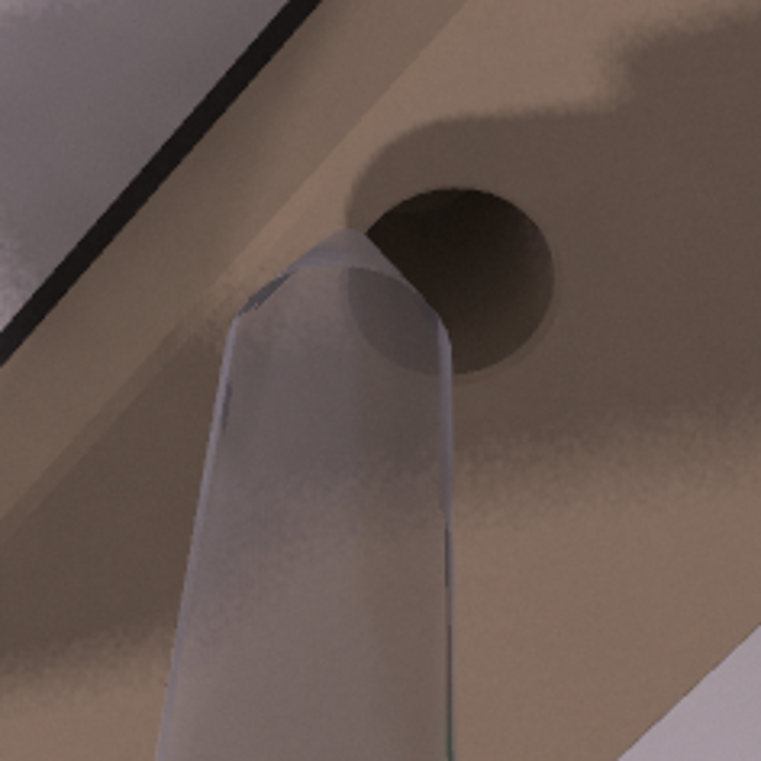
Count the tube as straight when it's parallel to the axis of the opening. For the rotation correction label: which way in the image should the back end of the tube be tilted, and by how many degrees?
Right, 7°

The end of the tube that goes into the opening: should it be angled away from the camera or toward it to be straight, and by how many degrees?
Away from the camera, 6°

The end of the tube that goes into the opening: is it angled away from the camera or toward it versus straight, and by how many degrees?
Toward the camera, 6°

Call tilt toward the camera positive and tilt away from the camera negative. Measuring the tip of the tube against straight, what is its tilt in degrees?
+6°

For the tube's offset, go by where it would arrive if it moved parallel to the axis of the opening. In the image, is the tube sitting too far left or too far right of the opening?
Left

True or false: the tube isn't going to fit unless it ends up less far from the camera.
False

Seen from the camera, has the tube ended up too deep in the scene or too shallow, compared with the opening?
Too shallow
